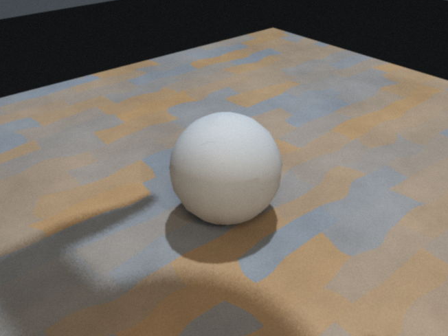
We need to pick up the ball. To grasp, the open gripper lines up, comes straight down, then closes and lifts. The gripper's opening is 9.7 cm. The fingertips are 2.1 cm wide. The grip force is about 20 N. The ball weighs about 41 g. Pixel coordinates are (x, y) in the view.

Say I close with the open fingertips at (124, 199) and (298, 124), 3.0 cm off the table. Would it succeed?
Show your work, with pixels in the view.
Way in: clear.
The fingers overlap it by 2.0 cm from their tips.
Width at the pads: 4.9 cm
Once gripped, the pads press on it about 10° from head-on.
Weight: about 41 g
Center of mass: (226, 168), 0.2 cm horizontally from the middle of where it's gripped
The pads can hold that.
Answer: Yes
